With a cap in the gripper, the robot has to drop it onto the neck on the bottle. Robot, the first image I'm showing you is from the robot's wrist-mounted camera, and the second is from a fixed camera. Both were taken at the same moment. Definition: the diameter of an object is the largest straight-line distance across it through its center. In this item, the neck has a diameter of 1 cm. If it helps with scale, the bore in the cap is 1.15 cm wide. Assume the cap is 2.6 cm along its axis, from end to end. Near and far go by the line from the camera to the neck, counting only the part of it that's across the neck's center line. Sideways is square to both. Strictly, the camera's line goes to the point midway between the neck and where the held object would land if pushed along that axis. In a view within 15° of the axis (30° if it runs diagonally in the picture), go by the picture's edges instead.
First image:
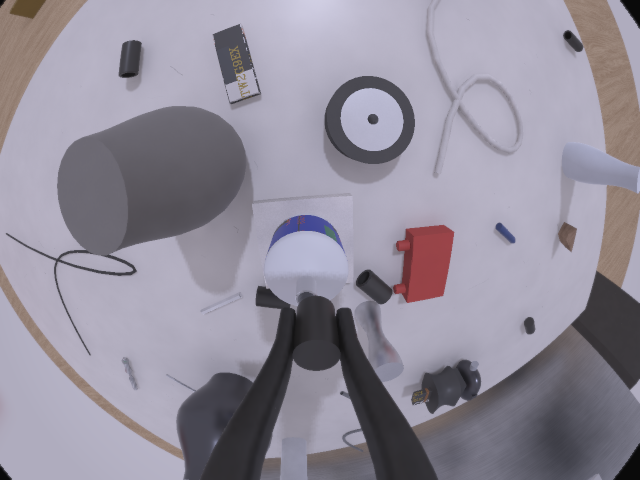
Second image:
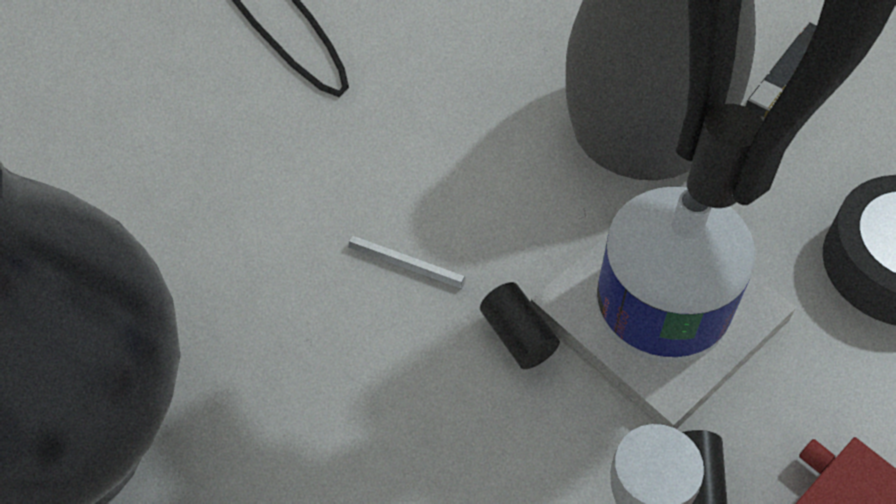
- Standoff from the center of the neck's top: 9.7 mm
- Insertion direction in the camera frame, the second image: [0.01, 0.56, 0.83]
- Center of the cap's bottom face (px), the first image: (315, 311)

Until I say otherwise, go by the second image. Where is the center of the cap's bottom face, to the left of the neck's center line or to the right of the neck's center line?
Right

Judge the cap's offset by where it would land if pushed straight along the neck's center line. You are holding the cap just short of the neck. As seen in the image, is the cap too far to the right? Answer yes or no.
Yes
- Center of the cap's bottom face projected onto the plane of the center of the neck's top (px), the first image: (314, 297)
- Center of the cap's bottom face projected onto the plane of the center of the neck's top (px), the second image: (707, 207)
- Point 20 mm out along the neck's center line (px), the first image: (307, 329)

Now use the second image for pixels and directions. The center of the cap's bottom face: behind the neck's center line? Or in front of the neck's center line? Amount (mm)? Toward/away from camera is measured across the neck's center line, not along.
1.1 mm in front

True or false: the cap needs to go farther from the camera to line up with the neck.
True
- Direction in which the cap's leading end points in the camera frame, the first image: [0.00, -0.33, 0.95]
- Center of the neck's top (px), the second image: (695, 201)

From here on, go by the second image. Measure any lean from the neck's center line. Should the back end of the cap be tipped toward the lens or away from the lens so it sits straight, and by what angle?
Toward the lens, 3°
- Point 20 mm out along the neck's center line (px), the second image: (709, 158)
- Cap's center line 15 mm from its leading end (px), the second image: (725, 152)
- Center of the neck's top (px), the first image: (306, 299)
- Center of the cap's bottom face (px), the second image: (714, 187)
